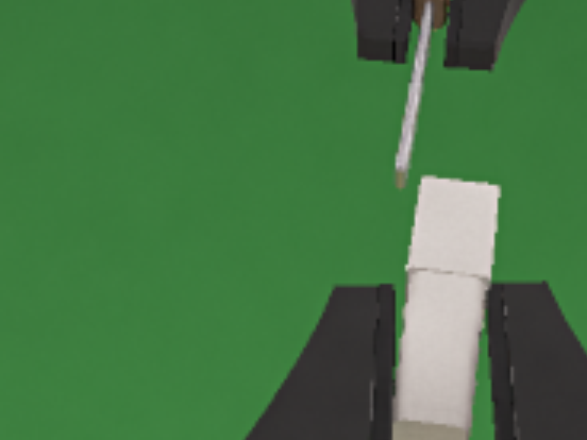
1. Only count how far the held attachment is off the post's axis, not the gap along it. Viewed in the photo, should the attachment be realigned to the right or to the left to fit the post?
Left
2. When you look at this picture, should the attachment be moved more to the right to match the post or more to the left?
left
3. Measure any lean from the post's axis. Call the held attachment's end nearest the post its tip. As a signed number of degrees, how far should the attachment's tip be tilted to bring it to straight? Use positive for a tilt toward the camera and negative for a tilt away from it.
+2.1°
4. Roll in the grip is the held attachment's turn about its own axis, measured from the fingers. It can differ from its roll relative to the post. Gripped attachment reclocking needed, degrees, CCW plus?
+4.7°
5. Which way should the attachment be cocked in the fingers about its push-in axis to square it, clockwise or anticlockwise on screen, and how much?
anticlockwise, 4.7°
